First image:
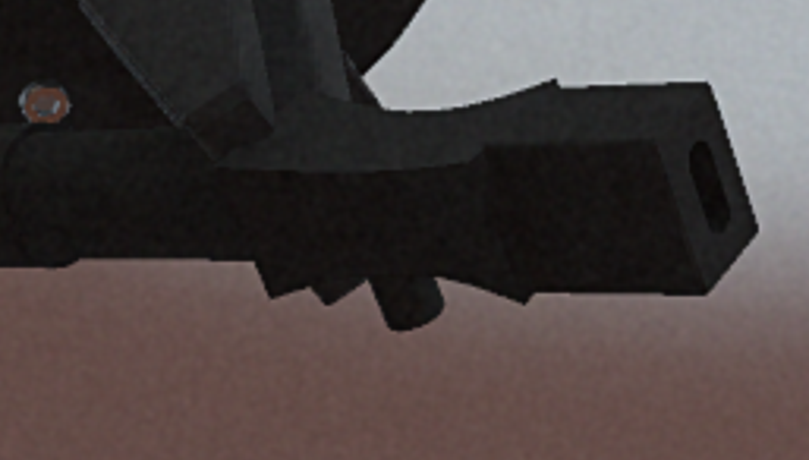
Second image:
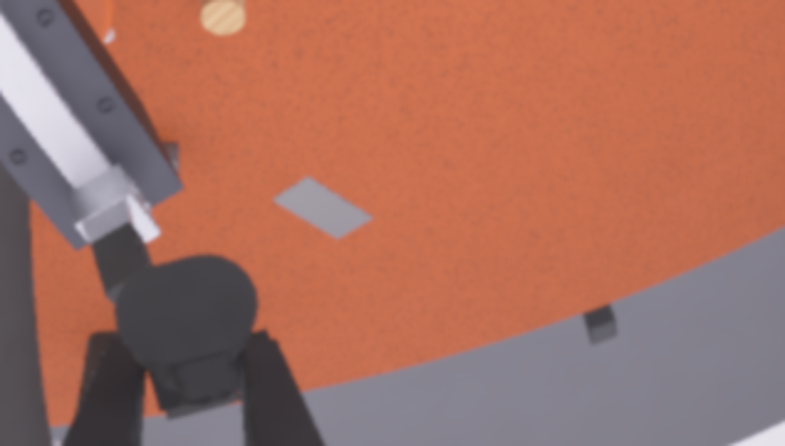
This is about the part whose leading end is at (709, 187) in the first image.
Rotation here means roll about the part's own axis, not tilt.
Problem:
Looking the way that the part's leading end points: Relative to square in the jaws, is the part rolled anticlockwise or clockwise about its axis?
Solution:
Anticlockwise

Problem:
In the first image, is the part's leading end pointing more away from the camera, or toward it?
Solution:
Toward

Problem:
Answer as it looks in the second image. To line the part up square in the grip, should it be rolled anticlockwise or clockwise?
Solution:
Clockwise

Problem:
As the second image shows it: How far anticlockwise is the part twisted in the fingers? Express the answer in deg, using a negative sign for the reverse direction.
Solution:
16
